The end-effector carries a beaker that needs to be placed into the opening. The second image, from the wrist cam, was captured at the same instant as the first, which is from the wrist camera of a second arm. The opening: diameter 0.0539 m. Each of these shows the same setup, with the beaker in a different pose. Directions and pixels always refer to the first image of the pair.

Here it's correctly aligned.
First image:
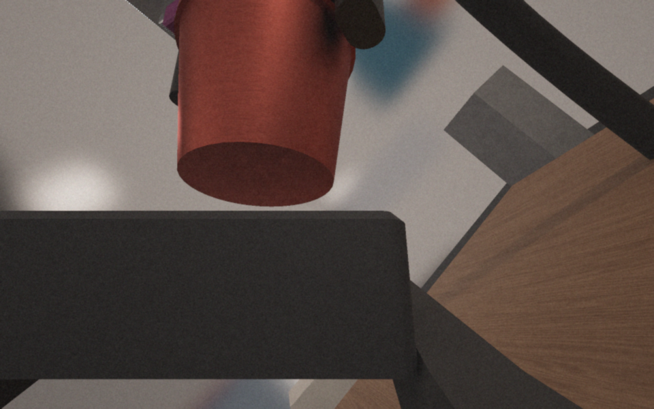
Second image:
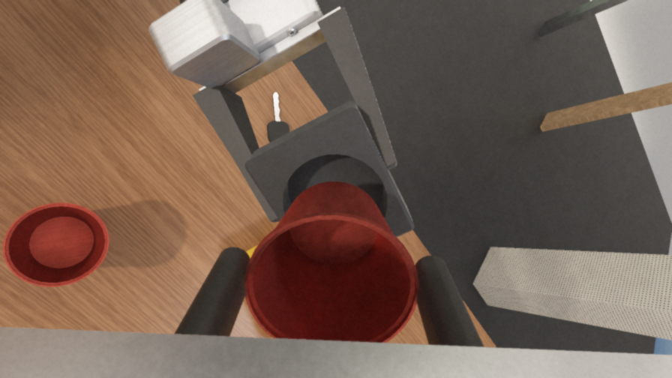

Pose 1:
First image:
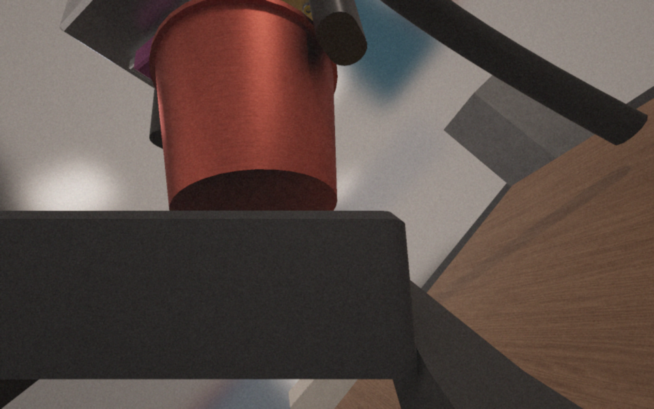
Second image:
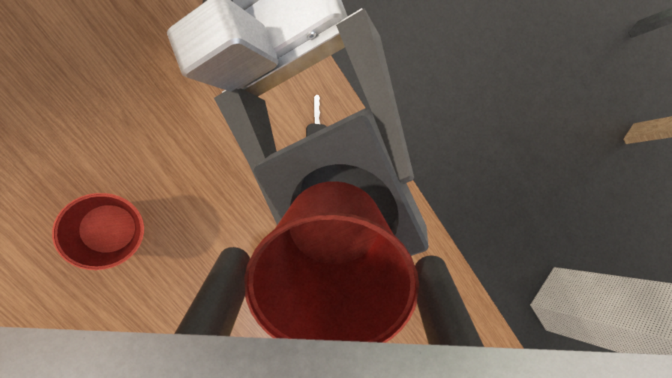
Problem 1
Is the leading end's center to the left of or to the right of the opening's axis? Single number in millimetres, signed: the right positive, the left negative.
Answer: 0.5
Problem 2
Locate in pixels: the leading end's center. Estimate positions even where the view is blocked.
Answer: [258, 212]
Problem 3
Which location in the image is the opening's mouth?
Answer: [252, 258]
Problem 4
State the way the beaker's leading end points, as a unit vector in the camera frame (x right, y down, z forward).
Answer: [0.15, 0.90, -0.41]

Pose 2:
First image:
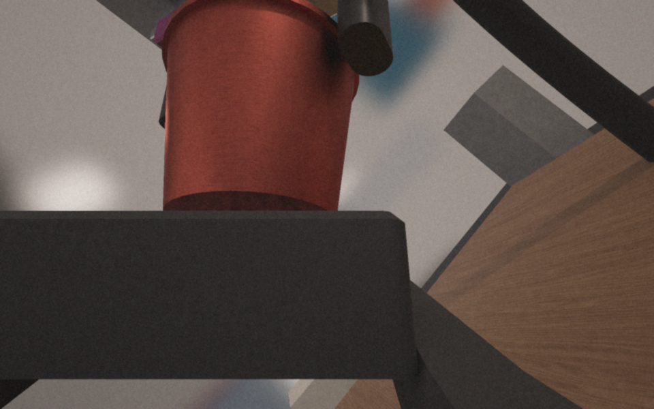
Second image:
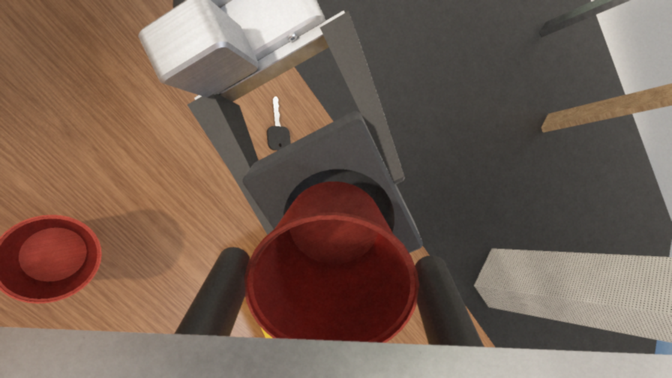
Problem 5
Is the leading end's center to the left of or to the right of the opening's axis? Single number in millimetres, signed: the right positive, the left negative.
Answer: -0.4
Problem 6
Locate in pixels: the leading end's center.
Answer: [254, 222]
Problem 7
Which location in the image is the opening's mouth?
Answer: [252, 258]
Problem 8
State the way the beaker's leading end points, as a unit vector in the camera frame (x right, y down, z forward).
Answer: [0.00, 0.94, -0.34]
